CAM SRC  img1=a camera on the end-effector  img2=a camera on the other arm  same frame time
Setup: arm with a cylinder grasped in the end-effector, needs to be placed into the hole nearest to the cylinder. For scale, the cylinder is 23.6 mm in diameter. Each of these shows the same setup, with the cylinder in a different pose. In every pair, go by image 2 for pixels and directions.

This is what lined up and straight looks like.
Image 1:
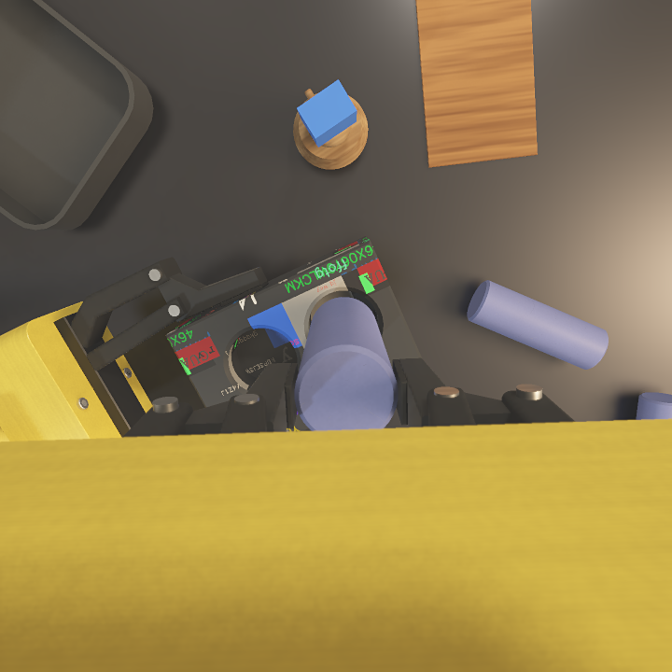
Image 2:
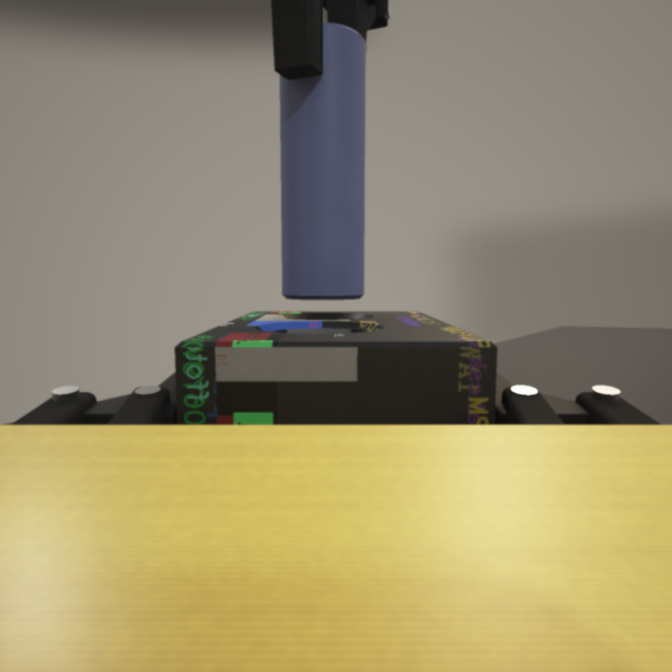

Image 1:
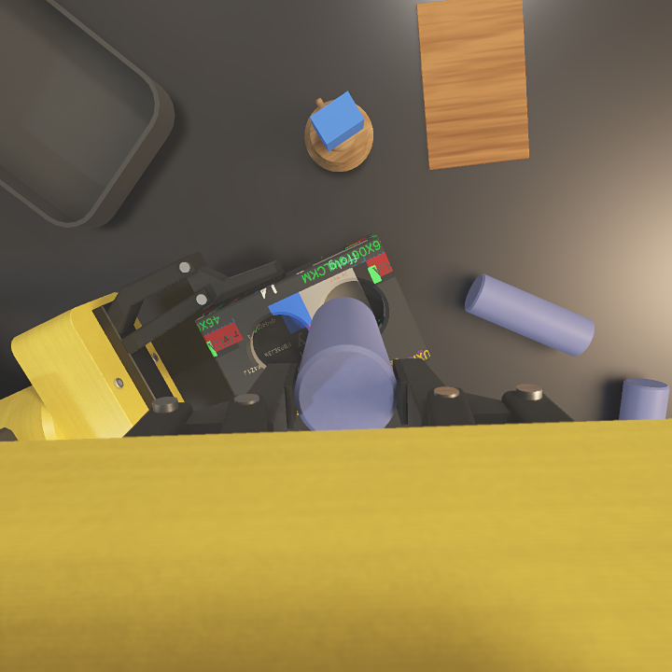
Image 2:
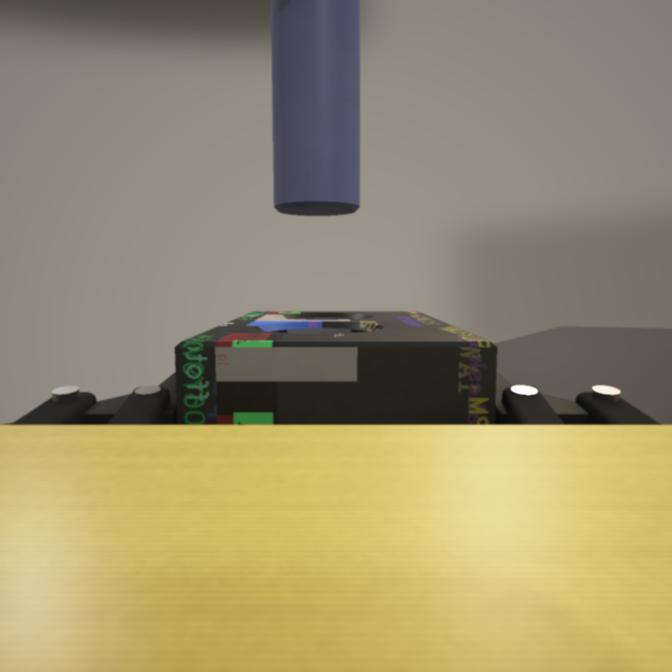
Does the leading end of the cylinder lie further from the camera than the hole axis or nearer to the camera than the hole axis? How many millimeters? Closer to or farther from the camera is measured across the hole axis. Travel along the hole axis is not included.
4.1 mm nearer

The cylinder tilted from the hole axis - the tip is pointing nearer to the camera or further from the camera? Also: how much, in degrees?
0°

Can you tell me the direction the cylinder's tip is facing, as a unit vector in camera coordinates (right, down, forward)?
[0.00, 0.99, 0.11]

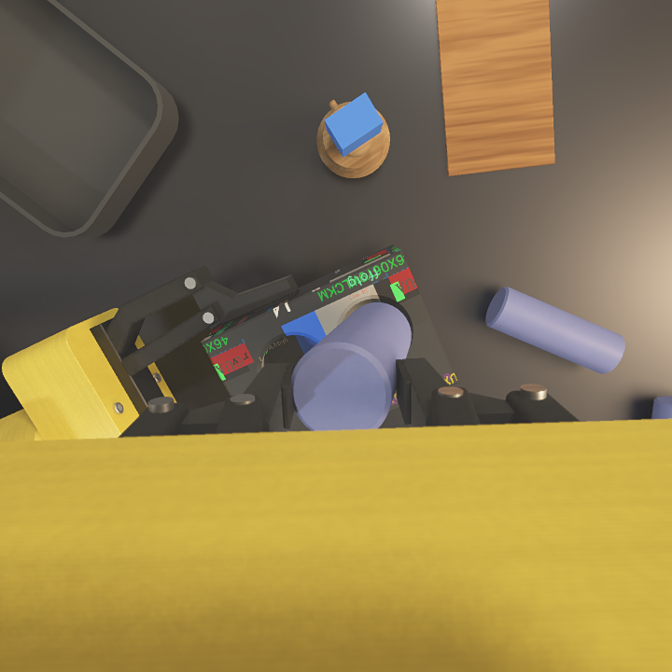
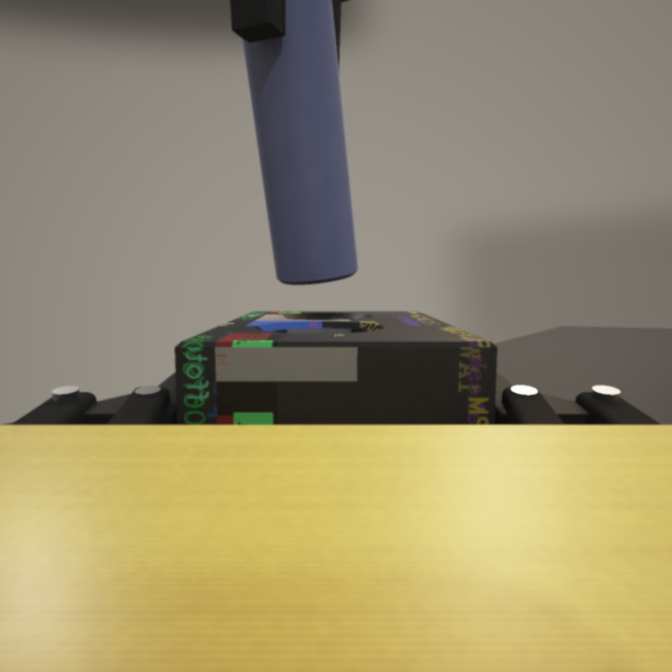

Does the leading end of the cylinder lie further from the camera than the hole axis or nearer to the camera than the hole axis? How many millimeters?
1.2 mm further

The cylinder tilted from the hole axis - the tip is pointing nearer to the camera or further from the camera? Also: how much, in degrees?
9° further

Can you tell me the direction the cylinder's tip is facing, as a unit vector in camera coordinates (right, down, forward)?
[0.11, 0.96, 0.27]
